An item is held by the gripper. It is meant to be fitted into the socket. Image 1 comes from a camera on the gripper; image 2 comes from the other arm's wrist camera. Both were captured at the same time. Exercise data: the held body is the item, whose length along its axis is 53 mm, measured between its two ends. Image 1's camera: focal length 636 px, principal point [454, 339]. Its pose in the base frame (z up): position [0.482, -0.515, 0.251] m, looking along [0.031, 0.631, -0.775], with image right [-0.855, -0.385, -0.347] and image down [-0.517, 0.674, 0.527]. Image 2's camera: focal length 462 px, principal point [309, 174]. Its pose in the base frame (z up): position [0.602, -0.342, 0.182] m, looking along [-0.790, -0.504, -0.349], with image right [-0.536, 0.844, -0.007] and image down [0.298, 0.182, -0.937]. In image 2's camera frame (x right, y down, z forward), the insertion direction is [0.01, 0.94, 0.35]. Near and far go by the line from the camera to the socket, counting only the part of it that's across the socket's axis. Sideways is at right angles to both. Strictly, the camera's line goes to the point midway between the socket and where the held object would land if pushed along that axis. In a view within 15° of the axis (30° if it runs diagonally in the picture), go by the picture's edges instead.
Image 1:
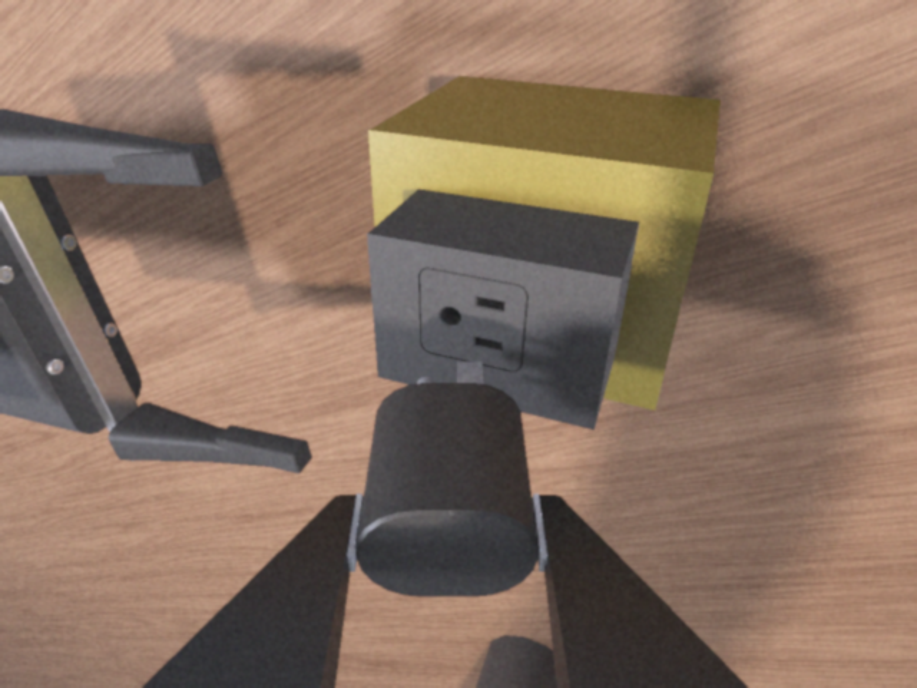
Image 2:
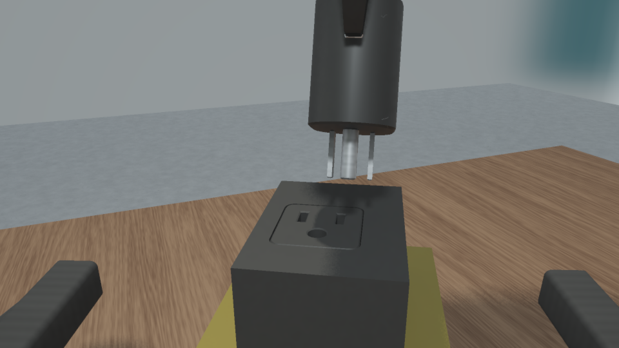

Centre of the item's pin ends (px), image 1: [449, 383]
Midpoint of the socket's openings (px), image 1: [471, 321]
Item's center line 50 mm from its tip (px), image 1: [447, 547]
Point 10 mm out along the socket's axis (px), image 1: [458, 340]
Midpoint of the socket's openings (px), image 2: [319, 224]
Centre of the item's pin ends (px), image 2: [348, 179]
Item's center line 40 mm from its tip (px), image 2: [357, 50]
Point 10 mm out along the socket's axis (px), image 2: [319, 196]
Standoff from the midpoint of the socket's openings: 16.2 mm
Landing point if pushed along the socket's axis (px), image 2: [347, 226]
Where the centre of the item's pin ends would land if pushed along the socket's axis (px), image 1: [469, 349]

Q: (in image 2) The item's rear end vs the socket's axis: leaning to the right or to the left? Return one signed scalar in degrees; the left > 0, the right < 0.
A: -3

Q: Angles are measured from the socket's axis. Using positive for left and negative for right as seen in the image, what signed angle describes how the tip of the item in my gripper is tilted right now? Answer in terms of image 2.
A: 3°

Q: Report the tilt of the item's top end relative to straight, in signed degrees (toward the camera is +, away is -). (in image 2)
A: -20°

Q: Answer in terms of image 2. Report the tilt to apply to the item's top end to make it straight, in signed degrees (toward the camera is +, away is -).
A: +20°

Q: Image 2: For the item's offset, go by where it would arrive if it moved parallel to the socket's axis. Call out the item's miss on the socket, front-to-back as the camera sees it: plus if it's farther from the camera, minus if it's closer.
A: -1.0 mm

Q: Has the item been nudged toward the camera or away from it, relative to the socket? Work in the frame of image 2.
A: Toward it
